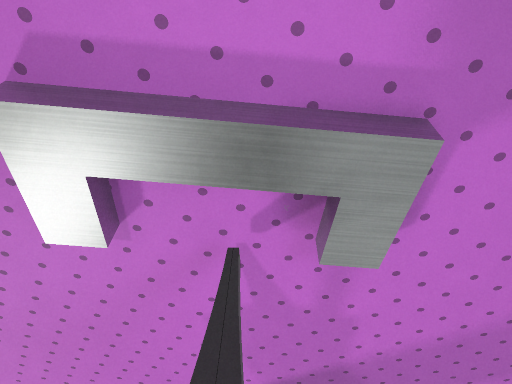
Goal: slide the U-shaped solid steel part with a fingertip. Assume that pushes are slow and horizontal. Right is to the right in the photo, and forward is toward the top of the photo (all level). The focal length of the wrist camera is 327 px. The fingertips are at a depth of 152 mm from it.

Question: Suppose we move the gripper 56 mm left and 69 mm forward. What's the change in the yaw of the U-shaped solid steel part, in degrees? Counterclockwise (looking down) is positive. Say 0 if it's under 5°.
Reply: -14

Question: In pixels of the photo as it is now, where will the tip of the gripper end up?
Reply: [58, 113]

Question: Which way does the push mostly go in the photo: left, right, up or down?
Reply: left
